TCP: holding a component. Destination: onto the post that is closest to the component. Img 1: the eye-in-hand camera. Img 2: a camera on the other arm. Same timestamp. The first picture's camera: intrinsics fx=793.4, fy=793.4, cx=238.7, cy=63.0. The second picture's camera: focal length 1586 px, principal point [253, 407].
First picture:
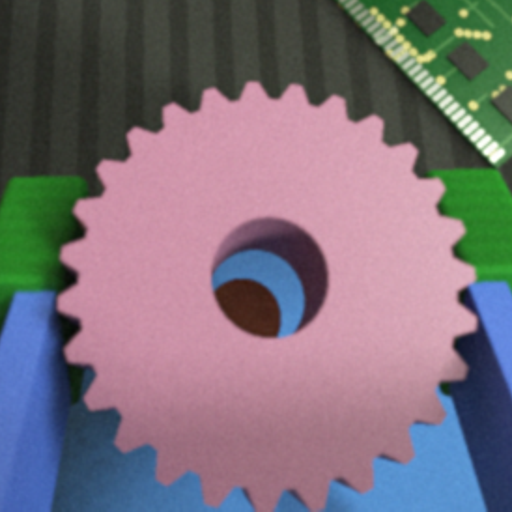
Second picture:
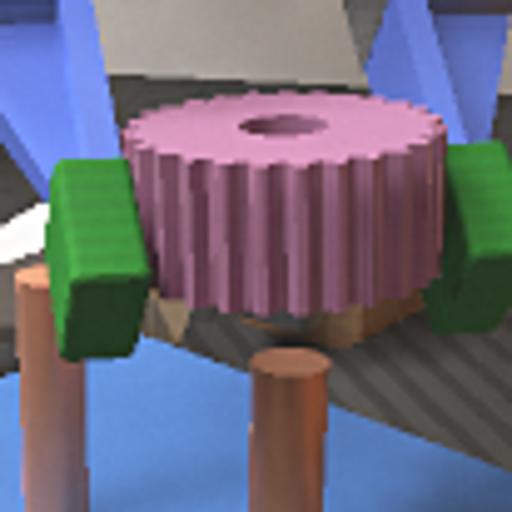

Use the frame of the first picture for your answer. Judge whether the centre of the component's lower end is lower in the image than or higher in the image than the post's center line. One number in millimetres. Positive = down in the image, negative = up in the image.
-0.5
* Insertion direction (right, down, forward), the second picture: [-0.02, 0.92, 0.39]
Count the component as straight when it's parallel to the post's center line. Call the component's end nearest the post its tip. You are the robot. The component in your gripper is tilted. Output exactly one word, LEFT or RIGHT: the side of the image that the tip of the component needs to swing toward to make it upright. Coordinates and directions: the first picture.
RIGHT
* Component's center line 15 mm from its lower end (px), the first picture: [269, 277]
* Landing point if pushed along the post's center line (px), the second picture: [282, 363]
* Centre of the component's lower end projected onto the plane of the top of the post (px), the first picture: [251, 313]
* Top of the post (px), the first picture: [242, 318]
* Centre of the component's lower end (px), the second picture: [285, 263]
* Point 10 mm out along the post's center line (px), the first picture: [244, 307]
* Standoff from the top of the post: 12.1 mm
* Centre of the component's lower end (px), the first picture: [255, 299]
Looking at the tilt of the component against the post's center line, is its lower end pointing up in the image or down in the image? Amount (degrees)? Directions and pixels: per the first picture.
0°
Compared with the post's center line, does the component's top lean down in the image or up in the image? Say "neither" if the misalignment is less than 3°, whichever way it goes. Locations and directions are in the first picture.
neither
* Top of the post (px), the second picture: [290, 361]
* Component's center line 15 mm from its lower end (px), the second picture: [283, 132]
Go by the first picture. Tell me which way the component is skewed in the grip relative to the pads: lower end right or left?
Left
